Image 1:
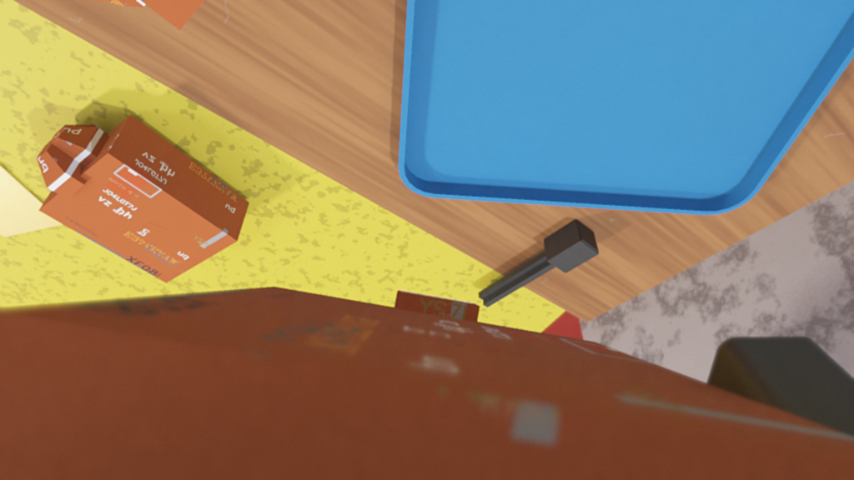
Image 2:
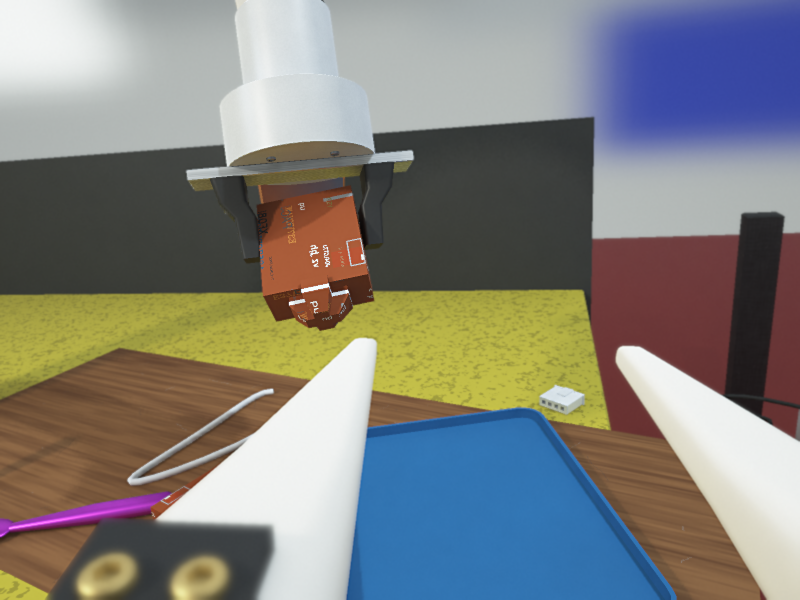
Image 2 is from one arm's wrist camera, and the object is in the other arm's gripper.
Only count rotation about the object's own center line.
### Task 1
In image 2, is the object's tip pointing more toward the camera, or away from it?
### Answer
toward
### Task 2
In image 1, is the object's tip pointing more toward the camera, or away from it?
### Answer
away
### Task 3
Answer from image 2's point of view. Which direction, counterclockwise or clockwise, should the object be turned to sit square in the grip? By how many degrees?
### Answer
clockwise, 10°
